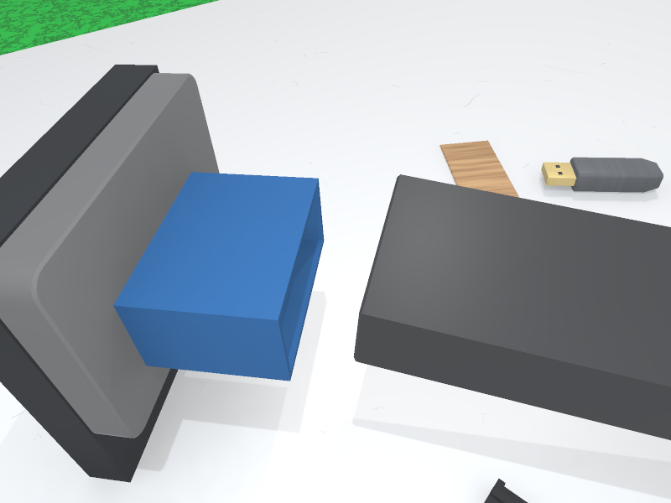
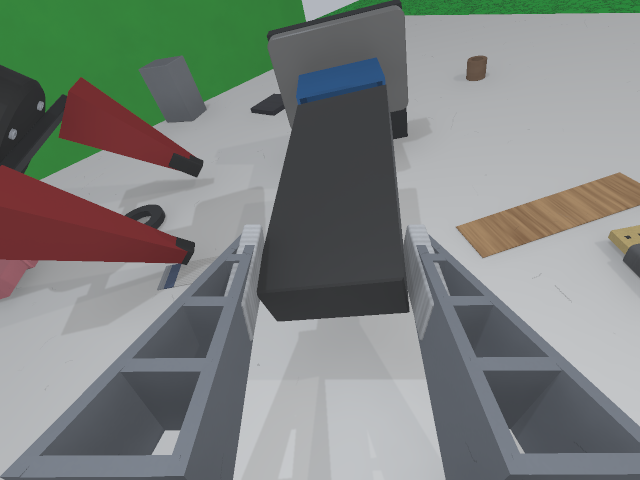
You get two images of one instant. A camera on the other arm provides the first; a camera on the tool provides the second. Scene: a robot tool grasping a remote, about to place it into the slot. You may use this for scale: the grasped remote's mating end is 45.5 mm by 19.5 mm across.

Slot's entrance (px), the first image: [305, 272]
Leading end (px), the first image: [376, 261]
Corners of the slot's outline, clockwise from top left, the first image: [317, 186], [322, 240], [291, 371], [280, 318]
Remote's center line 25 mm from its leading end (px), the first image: [478, 284]
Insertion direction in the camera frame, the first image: [-0.99, -0.07, 0.14]
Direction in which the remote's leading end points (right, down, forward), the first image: [-0.97, -0.21, 0.14]
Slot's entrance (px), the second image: [343, 108]
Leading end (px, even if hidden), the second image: [344, 112]
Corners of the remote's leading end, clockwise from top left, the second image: [299, 105], [384, 85], [389, 119], [309, 135]
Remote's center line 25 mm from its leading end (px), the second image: [343, 139]
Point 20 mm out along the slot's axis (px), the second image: [345, 123]
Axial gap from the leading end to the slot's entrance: 18.2 mm
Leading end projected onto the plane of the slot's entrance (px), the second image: [343, 99]
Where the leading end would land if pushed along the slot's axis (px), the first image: [304, 256]
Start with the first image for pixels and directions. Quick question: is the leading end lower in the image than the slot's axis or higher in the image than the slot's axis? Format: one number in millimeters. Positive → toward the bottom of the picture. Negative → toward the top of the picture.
-4.0
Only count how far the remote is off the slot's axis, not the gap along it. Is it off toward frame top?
Yes
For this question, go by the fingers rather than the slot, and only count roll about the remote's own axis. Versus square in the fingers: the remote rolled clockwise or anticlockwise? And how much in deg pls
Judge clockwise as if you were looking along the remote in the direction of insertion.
Anticlockwise, 16°
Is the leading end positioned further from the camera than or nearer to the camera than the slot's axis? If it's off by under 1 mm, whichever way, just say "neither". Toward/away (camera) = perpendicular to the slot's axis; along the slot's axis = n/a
Nearer
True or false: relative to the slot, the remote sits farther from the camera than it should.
False
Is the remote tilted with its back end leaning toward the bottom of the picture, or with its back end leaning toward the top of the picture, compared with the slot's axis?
Down
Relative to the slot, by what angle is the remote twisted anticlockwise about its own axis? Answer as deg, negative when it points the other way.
3
